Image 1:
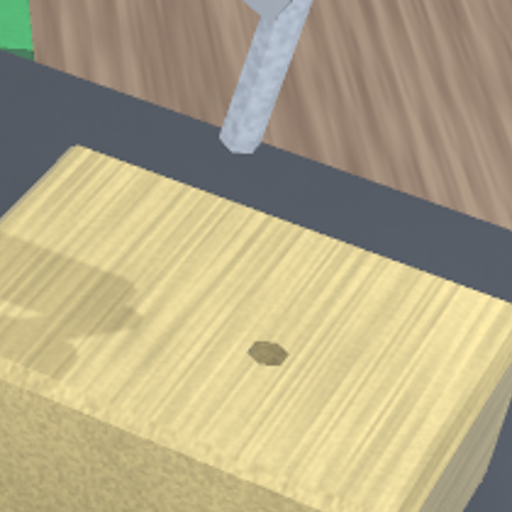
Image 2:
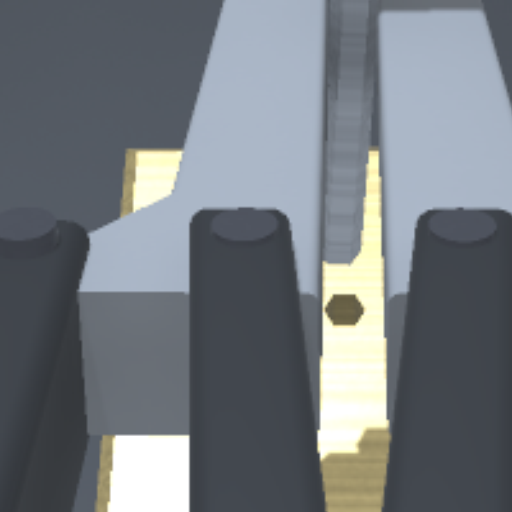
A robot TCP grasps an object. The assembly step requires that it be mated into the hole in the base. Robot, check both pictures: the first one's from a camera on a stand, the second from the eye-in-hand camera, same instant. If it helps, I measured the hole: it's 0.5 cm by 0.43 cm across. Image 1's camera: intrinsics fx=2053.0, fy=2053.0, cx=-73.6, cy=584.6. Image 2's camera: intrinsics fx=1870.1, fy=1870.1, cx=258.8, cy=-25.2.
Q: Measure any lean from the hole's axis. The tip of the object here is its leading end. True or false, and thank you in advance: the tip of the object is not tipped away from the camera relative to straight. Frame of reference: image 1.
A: False
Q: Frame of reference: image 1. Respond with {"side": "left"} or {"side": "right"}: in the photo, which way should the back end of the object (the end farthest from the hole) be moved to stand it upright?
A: {"side": "left"}
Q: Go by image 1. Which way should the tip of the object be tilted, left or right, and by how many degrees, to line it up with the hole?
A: Right, 7 degrees
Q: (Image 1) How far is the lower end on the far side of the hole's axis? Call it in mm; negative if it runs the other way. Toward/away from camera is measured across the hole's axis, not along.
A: +3
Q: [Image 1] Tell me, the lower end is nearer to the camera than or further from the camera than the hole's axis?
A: further
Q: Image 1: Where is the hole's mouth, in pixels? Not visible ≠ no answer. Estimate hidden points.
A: (267, 353)
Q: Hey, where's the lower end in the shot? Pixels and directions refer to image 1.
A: (238, 142)
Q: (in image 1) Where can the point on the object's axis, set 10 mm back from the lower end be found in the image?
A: (264, 70)
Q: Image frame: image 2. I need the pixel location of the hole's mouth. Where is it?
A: (344, 309)
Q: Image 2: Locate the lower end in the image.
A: (338, 252)
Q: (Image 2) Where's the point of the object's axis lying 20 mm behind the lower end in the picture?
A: (347, 114)
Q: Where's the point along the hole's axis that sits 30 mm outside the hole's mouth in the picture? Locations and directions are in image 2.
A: (342, 160)
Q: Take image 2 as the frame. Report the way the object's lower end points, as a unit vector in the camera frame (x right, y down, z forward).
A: [-0.02, 0.76, 0.65]
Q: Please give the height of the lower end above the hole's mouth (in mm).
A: 26
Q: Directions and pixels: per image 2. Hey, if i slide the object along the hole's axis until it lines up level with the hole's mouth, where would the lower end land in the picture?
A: (340, 374)
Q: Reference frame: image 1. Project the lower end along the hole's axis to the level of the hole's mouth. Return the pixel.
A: (204, 325)
